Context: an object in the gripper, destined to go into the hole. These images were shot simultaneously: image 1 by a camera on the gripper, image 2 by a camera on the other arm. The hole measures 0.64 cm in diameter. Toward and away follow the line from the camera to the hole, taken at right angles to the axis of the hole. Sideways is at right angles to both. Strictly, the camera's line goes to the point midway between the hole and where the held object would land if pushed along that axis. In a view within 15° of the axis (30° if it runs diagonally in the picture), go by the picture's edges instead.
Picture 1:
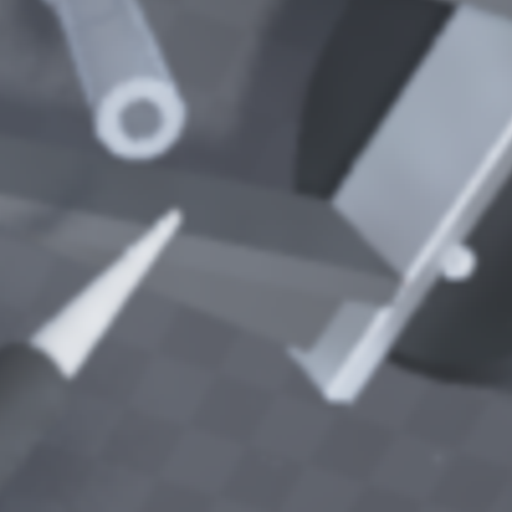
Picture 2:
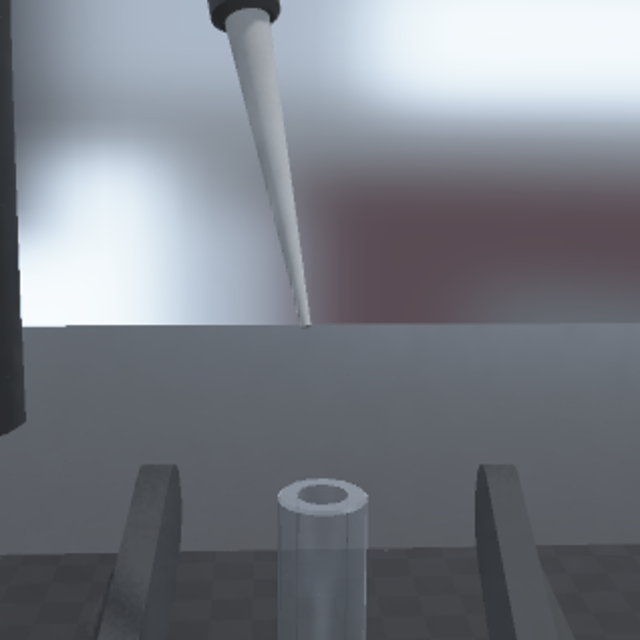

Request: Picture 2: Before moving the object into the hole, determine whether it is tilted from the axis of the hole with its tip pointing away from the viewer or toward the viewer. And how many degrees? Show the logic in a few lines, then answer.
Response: If it were straight, the object would be seen about 77° from end-on
It's seen about 105° from end-on
Its rear end leans 105 - 77 = 28° away from the viewer, so its tip points toward the viewer
So: toward, 28°

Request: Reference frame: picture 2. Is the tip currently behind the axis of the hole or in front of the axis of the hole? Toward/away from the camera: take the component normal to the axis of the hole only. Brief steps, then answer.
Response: Picture 2: tip at (306,326), hole at (322,494)
Picture 1: tip at (174,216), hole at (140,120)
Let g be the gap along the axis, d the offset away from picture 2's camera, and s the offset to the right in picture 2
s ≈ -2.2 mm
In picture 2 it looks 19.4 mm out along the axis: 0.93 g + 0.38 d = 19.4
In picture 1 it looks 12.4 mm out along the axis: 0.46 g - 0.65 d - 0.61 s = 12.4
Solving: g = 21.6 mm, d = -1.7 mm
So: in front

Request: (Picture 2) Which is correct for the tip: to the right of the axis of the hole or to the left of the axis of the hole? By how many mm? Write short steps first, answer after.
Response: Tip at (306,326), hole at (322,494)
Gap along the axis ≈ 21.8 mm
Pushed straight in, it lands at (304,500)
Its miss has a component of 17.7 px to the left
Scale that way ≈ 8.09 px/mm
Offset = 17.7 / 8.09 = 2.2 mm
So: left, 2.2 mm

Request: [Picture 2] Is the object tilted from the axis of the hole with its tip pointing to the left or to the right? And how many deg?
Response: right, 11°

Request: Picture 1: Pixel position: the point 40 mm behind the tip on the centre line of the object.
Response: (41,368)

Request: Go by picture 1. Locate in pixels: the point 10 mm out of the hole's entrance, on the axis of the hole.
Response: (153,153)

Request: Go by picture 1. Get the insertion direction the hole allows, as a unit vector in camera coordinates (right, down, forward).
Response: [0.00, -0.47, 0.89]

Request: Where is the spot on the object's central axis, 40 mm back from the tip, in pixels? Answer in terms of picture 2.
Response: (249,34)

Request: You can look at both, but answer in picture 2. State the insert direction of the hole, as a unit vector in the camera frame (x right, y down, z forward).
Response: [-0.01, 0.98, 0.19]

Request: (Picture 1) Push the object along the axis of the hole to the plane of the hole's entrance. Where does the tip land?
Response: (145,139)
